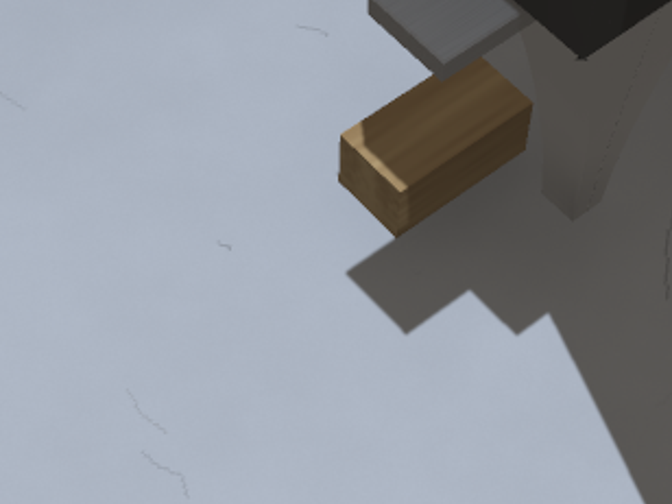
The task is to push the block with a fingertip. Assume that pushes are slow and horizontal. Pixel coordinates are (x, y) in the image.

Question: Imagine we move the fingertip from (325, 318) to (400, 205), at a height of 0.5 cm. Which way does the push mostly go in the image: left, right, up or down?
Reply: up

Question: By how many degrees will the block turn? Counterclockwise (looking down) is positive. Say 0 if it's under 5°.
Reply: 0
